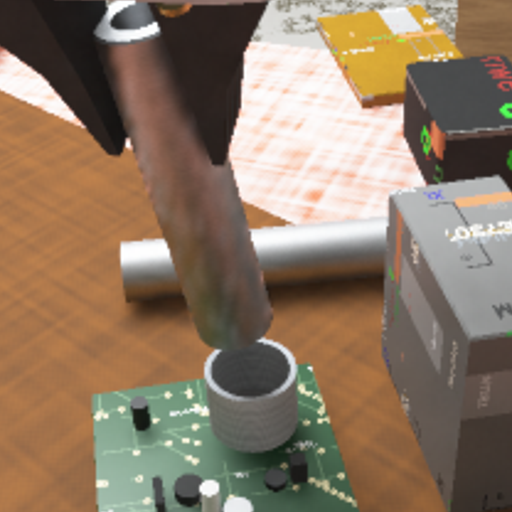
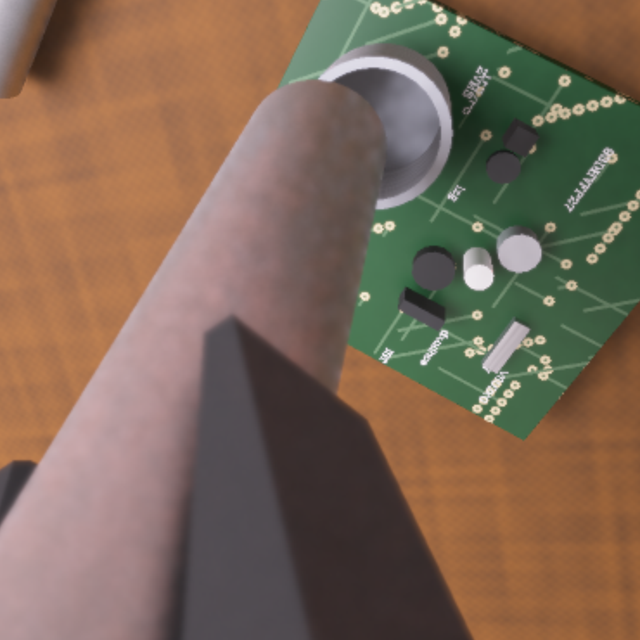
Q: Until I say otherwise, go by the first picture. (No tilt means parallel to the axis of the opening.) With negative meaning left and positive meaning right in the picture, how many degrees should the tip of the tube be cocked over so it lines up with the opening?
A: -9°
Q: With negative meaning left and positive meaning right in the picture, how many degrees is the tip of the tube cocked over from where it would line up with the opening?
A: 9°
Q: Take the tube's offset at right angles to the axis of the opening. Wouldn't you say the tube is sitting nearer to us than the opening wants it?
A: No
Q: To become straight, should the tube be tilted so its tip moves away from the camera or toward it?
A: It should be tilted so its tip moves toward the camera.
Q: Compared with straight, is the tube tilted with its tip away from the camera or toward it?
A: It's tilted with its tip away from the camera.
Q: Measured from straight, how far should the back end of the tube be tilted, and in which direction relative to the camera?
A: 5°, away from the camera
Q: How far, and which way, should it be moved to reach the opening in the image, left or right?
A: 3 mm right
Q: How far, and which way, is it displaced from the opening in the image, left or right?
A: 3 mm left
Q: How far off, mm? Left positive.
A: 3 mm
